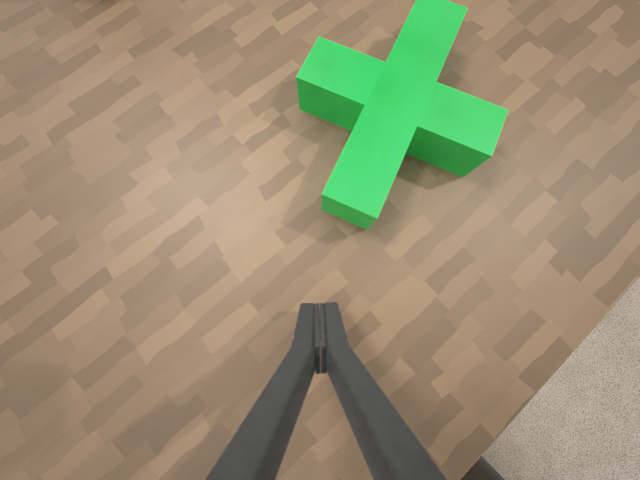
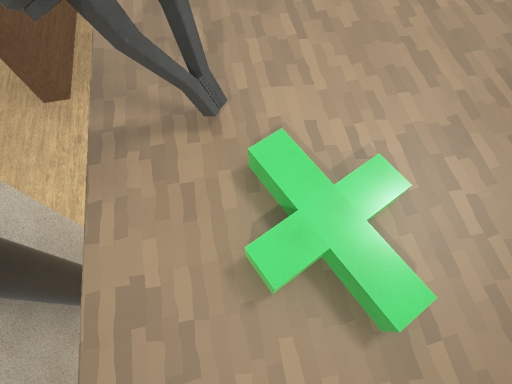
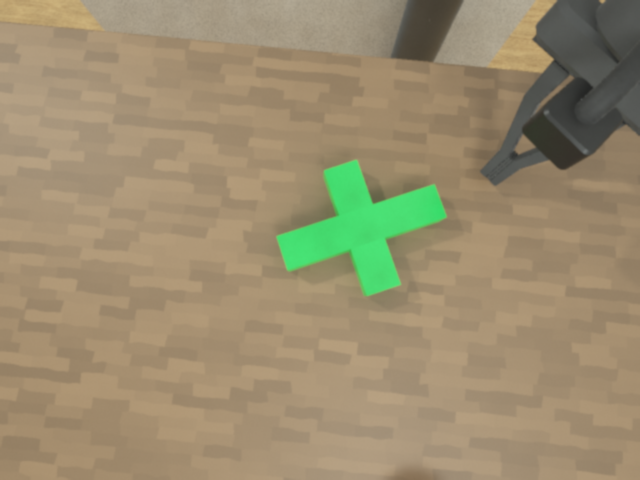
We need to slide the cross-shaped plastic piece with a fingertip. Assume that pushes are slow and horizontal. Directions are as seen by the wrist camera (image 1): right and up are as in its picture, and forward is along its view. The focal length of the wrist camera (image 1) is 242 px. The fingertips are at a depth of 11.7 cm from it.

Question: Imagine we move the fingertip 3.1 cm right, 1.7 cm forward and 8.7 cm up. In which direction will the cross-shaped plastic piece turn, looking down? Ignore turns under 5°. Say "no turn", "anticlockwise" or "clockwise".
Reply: no turn

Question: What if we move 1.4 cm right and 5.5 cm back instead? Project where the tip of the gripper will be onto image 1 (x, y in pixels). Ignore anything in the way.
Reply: (374, 381)
